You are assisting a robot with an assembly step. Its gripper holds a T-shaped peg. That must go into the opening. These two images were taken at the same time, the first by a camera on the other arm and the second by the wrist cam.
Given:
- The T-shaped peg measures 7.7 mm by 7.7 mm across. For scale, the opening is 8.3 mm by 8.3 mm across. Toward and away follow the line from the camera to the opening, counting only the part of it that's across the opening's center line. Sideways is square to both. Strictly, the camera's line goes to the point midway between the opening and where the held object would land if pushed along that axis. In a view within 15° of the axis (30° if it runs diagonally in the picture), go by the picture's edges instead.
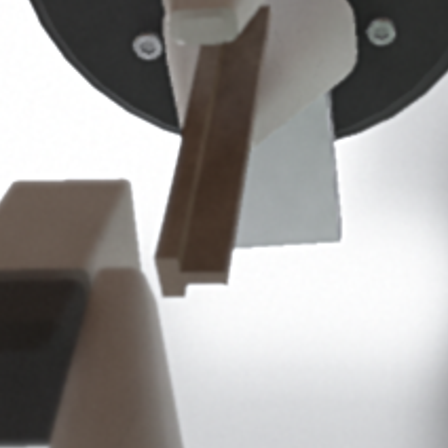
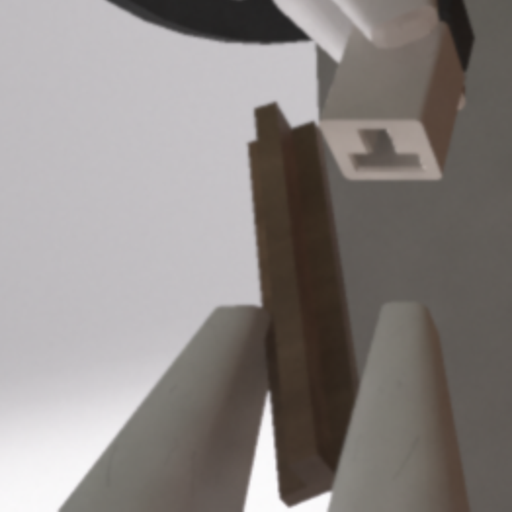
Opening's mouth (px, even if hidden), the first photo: (76, 232)
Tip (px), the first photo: (192, 279)
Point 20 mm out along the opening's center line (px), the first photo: (124, 140)
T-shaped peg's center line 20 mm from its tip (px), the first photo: (219, 136)
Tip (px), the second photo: (277, 125)
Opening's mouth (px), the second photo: (381, 151)
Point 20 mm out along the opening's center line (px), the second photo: (338, 299)
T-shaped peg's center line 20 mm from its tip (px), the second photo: (293, 269)
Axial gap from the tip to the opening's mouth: 3.9 mm
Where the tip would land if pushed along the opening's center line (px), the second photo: (287, 98)
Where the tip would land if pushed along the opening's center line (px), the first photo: (185, 300)
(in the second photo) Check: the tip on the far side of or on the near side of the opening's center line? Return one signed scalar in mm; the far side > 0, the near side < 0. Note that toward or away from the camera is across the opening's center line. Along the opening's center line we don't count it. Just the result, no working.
-5.8
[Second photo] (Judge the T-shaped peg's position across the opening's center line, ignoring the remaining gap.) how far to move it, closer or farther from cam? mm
farther, 5.8 mm
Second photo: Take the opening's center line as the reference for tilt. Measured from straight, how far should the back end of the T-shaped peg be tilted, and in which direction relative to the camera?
11°, away from the camera
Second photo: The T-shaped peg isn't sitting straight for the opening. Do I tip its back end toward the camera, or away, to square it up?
Away
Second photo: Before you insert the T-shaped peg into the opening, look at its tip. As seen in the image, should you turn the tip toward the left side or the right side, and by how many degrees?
The right side, 20 degrees
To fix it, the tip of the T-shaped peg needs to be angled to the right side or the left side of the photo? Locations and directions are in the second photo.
It needs to be angled to the right side.
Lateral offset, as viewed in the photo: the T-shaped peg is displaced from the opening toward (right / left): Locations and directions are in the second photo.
Left
